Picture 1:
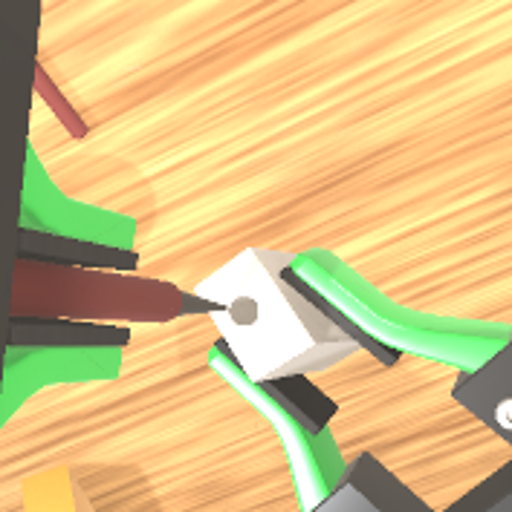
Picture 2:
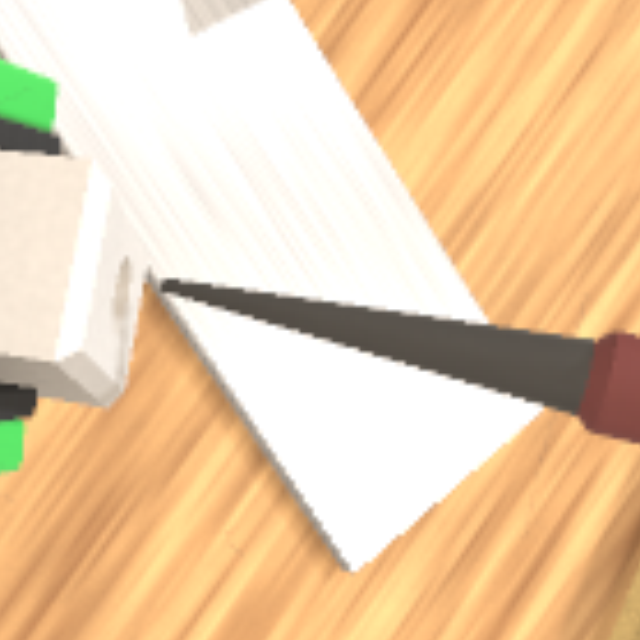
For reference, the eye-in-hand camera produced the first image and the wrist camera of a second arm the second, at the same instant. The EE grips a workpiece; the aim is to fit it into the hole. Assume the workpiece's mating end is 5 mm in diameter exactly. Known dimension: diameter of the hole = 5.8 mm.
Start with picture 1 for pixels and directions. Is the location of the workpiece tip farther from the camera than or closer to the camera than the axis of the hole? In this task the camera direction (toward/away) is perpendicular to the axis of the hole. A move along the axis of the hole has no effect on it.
Farther
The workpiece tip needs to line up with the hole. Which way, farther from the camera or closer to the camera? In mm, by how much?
2.4 mm closer
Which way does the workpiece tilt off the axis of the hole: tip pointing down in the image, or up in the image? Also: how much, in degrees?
2.0° down
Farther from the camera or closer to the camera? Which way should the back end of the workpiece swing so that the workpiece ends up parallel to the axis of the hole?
Farther
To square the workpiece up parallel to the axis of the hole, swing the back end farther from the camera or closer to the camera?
Farther
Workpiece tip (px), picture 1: (225, 307)
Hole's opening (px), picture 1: (243, 311)
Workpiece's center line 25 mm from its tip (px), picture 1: (170, 302)
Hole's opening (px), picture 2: (121, 296)
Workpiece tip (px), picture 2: (162, 284)
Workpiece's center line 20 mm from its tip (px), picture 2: (462, 350)
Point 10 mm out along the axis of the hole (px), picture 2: (266, 316)
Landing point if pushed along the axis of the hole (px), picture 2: (129, 280)
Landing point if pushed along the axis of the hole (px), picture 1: (231, 307)
